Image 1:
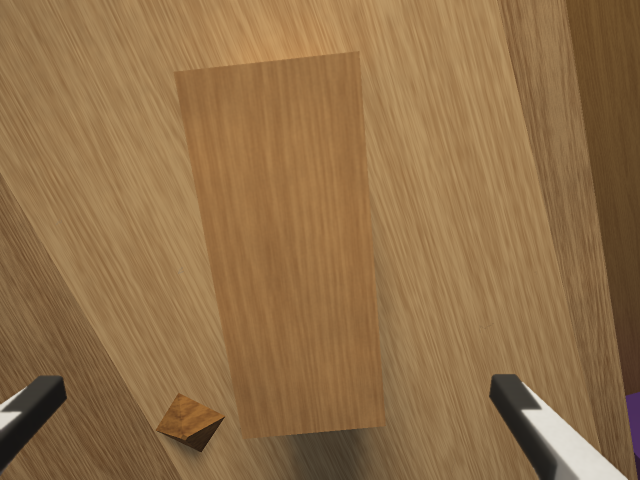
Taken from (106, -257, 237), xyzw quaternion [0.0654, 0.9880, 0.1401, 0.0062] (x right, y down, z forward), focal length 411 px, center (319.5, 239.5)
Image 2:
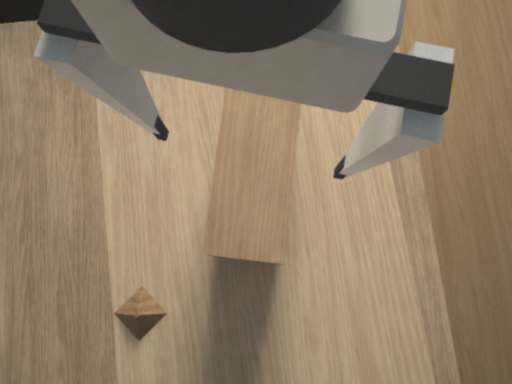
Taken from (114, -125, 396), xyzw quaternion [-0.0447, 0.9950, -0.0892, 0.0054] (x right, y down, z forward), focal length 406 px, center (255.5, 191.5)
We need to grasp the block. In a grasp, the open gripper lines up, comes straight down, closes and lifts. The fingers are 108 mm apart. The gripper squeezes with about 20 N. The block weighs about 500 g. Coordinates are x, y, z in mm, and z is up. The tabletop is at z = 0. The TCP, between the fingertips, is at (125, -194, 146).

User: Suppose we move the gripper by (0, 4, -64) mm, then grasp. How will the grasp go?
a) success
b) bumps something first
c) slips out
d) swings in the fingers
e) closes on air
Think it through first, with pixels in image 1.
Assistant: Open fingertips: (161, 297) and (426, 296)
Their height above the table: 82 mm
Way in: clear.
The fingers overlap it by 6 mm from their tips.
Width at the pads: 62 mm
Once gripped, the pads press on it about 5° from head-on.
Weight: about 500 g
Center of mass: (298, 239), 14 mm horizontally from the middle of where it's gripped
The pads can hold that.
Answer: a
